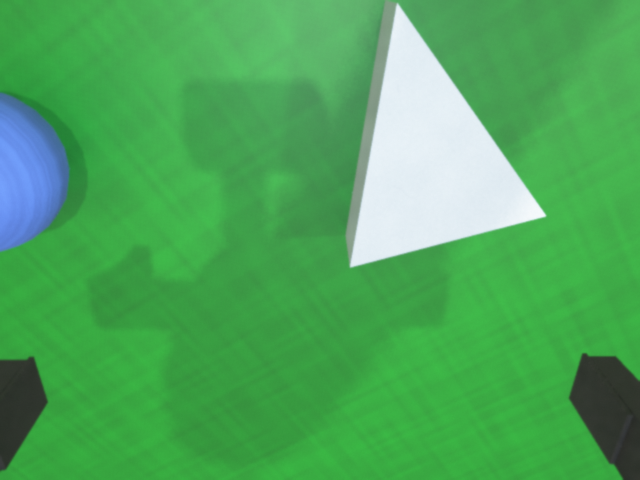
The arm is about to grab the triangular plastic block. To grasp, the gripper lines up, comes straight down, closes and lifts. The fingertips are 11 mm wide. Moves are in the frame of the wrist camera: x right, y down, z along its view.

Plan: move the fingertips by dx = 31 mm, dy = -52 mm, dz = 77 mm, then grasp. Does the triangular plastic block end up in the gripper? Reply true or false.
true

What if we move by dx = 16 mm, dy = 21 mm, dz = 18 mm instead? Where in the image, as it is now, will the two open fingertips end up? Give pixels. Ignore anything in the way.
[163, 455] and [608, 451]

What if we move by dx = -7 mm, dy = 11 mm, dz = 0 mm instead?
[0, 442] and [534, 437]
